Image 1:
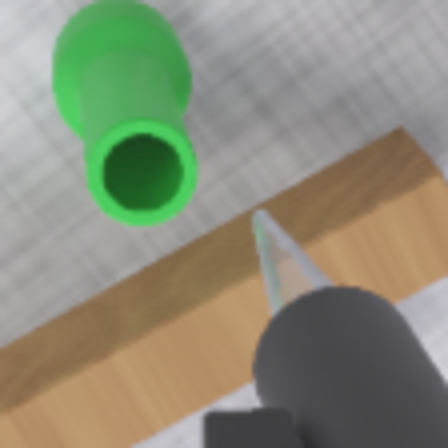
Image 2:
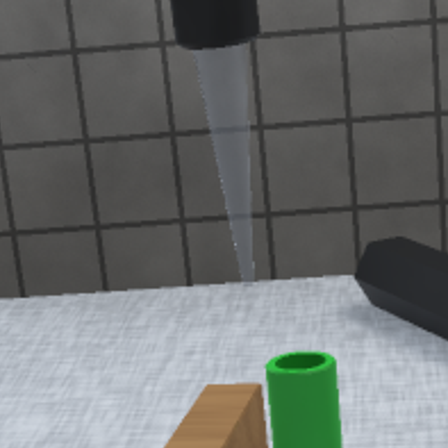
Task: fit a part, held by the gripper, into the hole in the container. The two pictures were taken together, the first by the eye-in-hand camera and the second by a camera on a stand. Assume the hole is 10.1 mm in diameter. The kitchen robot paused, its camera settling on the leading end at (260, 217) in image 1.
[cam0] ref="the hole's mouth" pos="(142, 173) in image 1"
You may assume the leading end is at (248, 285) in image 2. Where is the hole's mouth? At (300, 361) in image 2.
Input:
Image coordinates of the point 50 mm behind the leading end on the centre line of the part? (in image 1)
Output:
(347, 389)
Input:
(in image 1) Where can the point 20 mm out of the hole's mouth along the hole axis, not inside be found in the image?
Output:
(153, 219)
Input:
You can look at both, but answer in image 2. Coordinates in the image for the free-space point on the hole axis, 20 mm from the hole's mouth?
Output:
(292, 261)
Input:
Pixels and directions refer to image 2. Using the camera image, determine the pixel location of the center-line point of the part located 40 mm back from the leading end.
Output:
(221, 64)
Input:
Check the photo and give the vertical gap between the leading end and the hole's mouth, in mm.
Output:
18.4 mm
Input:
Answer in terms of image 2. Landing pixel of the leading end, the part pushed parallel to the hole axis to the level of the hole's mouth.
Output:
(257, 380)
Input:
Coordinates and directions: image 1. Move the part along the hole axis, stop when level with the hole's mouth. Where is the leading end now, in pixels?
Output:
(241, 175)
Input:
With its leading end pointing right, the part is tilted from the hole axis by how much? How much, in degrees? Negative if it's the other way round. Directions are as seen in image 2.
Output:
+1
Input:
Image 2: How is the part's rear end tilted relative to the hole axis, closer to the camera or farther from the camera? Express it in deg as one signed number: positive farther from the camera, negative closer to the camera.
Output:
-1
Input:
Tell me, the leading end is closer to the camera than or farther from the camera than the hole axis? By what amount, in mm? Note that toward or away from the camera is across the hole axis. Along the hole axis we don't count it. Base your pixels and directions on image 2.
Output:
closer, 8.8 mm
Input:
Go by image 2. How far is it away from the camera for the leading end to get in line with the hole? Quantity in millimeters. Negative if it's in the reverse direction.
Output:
+8.8
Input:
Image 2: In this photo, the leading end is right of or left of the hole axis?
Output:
left
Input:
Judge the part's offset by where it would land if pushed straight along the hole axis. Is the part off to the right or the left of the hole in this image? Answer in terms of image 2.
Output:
The left
